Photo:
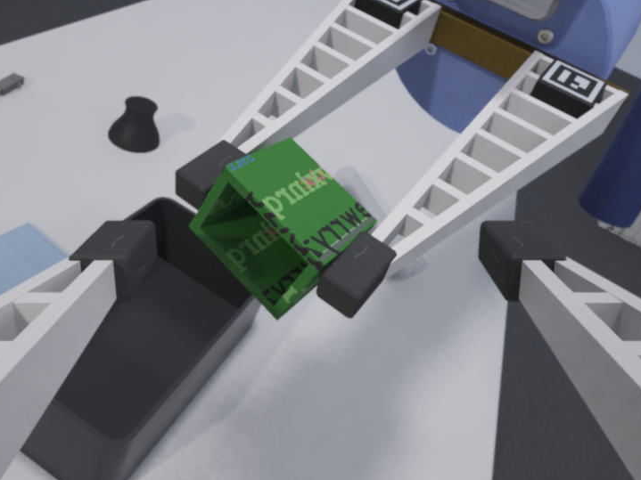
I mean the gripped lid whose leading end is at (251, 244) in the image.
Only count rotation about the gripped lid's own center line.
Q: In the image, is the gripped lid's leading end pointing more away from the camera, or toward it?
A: toward

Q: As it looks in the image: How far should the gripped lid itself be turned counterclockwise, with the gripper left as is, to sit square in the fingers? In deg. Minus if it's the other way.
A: 14
